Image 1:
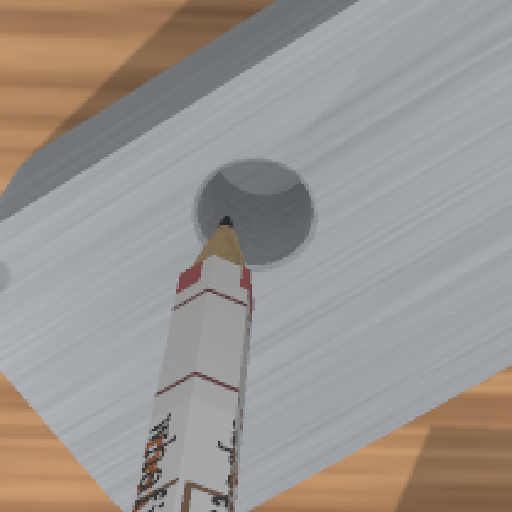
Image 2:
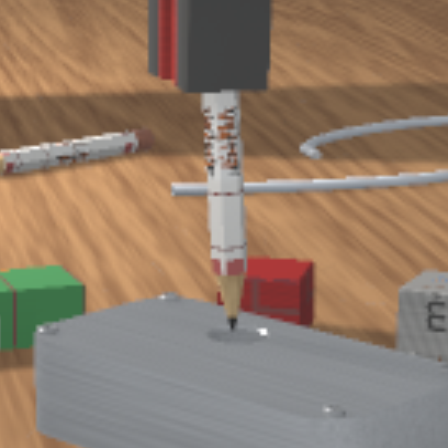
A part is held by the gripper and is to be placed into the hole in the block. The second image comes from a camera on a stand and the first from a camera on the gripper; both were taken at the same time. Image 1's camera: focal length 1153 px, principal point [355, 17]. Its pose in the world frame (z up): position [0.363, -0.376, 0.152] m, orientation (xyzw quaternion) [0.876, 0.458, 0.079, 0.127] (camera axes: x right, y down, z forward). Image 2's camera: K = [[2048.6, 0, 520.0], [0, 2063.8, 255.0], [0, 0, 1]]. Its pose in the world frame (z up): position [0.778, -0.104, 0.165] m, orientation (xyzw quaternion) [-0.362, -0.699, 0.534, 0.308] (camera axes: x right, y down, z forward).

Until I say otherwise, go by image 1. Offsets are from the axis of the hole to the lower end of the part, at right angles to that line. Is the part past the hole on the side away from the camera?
Yes
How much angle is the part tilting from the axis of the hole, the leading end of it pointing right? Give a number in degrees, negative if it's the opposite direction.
-1
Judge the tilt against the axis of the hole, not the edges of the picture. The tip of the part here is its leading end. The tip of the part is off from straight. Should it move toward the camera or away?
away
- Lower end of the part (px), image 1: [227, 218]
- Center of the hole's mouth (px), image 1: [255, 215]
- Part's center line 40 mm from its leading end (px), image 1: [193, 449]
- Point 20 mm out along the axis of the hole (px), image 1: [243, 302]
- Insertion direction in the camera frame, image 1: [-0.02, -0.30, 0.96]
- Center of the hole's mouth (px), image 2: [238, 334]
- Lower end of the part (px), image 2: [233, 330]
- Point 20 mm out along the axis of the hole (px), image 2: [238, 254]
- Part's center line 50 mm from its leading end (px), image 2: [222, 128]
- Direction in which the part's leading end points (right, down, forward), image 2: [0.01, 0.96, 0.27]
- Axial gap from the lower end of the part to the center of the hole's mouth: 0.2 mm
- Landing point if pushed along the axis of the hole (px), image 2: [233, 330]
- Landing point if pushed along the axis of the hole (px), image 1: [227, 218]
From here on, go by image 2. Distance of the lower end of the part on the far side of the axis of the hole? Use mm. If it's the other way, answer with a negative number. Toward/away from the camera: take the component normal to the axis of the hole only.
3.2
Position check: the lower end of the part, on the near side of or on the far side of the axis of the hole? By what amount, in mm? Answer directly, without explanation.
Far side, 3.2 mm
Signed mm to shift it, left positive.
-1.2 mm
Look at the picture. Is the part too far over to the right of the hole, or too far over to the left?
left
